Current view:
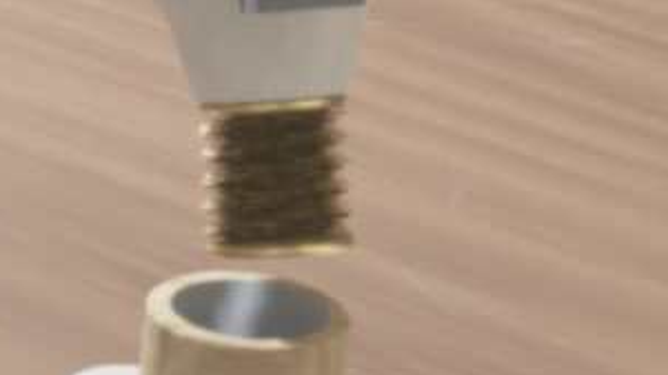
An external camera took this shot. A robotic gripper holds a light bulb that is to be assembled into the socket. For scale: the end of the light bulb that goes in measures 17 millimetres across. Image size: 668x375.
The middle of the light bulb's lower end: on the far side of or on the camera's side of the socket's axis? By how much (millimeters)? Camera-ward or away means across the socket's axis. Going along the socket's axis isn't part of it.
5.2 mm to the far side
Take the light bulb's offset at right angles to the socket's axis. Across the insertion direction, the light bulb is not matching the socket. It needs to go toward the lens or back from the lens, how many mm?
Toward the lens, 5.2 mm.
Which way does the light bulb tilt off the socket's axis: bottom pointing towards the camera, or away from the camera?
Towards
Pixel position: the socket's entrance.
(249, 309)
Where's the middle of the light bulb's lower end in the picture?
(280, 251)
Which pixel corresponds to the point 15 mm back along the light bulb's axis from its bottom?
(272, 114)
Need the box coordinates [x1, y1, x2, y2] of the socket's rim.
[169, 278, 329, 340]
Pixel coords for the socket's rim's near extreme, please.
(245, 339)
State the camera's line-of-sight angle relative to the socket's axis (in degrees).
68
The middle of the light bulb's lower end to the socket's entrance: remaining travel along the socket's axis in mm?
5.2 mm
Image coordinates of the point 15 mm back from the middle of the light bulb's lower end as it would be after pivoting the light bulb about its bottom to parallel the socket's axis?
(296, 122)
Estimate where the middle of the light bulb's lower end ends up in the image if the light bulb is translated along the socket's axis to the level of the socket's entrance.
(275, 294)
